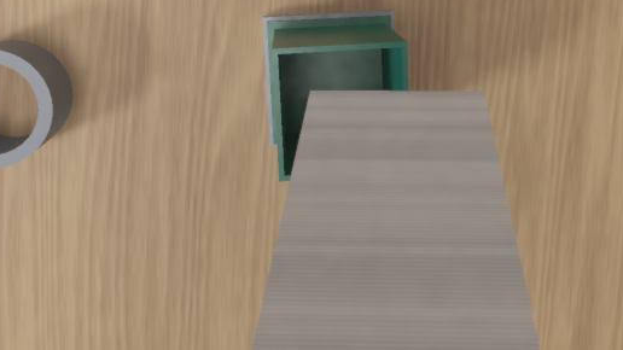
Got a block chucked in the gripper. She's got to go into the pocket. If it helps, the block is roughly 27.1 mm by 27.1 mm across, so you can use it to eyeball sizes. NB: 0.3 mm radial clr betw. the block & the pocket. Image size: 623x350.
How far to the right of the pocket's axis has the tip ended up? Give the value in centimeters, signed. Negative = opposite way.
0.53

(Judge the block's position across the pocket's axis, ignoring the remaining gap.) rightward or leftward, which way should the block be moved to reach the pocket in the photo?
leftward

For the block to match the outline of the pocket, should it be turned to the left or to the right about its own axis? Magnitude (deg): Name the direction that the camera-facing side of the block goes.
Left, 1°

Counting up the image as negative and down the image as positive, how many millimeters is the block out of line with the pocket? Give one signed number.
-2.1 mm

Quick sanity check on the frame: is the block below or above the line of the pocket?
Above

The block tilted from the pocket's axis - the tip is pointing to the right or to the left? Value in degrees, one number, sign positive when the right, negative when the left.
8

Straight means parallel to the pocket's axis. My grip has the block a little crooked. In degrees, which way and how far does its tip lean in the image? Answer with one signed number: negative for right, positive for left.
-8°

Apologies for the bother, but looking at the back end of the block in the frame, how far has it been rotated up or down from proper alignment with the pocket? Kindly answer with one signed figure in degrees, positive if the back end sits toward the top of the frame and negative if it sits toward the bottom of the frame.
-18°
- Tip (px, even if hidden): [396, 159]
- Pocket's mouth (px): [343, 111]
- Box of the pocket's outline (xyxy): [277, 47, 406, 175]
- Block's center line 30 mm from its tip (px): [395, 297]
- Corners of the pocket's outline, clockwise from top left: [277, 54], [401, 47], [406, 166], [284, 175]
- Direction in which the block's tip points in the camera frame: [0.03, -0.41, 0.91]
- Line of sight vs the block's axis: 35°
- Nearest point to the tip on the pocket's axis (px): [364, 173]
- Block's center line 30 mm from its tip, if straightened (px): [433, 230]
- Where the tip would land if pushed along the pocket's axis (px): [366, 101]
